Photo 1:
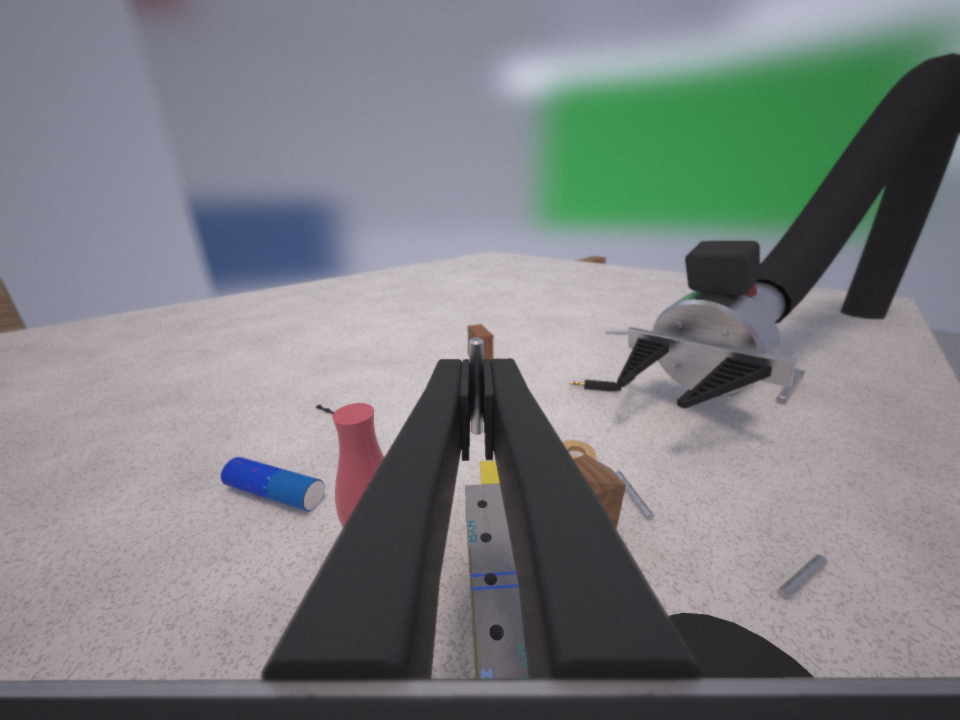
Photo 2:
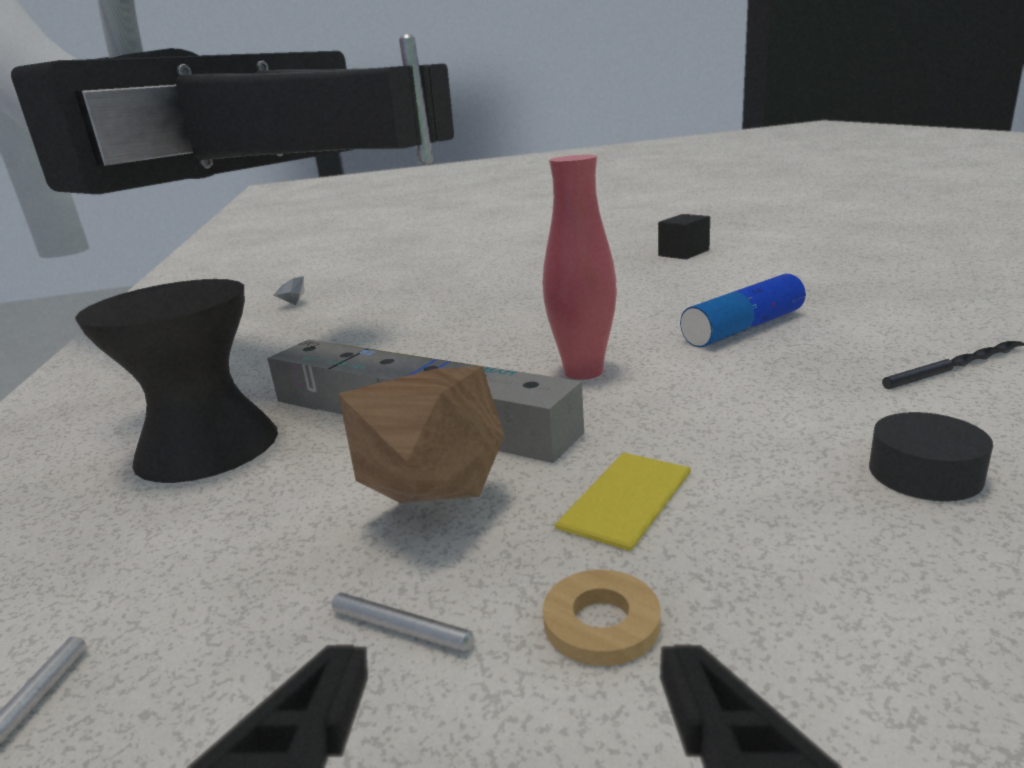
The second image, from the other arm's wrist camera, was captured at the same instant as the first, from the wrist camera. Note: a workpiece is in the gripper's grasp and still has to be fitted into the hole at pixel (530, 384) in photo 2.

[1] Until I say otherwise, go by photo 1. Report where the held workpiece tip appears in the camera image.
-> (477, 432)
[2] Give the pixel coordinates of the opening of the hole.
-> (482, 504)
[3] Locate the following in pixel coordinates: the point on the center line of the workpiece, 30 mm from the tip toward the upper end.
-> (476, 359)
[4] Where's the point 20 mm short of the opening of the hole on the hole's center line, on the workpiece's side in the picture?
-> (482, 474)
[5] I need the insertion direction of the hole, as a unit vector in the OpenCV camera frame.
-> [0.01, 0.92, 0.39]
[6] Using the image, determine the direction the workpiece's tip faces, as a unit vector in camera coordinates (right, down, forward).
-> [0.01, 0.91, 0.41]
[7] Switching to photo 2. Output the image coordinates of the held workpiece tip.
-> (426, 163)
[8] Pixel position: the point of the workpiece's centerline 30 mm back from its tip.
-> (410, 62)
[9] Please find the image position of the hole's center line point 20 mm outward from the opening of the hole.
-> (526, 328)
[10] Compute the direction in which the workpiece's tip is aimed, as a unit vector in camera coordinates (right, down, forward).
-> [0.11, 0.91, 0.39]
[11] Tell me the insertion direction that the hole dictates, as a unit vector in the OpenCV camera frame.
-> [0.09, 0.91, 0.41]
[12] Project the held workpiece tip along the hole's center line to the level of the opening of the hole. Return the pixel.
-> (452, 366)
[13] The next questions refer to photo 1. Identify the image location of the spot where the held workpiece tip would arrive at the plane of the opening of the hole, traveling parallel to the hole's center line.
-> (478, 566)
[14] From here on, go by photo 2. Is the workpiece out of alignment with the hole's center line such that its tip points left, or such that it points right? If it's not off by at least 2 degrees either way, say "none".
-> none
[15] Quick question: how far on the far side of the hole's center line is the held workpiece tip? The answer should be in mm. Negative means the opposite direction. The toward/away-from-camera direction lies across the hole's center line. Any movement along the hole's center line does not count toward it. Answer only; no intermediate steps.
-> 25
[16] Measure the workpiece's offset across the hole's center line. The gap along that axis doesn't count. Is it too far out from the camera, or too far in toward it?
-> Too far out from the camera, 25 mm.
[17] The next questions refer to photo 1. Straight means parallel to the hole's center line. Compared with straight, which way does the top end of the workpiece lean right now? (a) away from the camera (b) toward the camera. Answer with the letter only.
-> b
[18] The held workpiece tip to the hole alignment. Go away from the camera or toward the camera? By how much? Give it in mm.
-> away, 36 mm
